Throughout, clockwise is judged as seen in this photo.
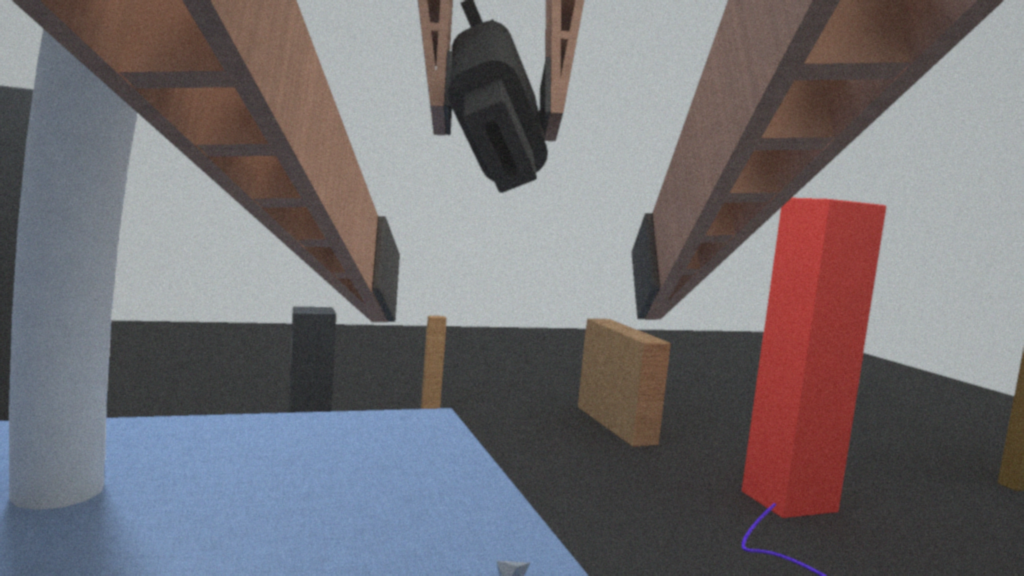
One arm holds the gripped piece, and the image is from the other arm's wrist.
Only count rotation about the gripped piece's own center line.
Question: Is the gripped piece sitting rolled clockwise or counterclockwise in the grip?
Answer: counterclockwise

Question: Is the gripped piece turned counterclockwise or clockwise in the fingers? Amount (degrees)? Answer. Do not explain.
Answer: 26° counterclockwise
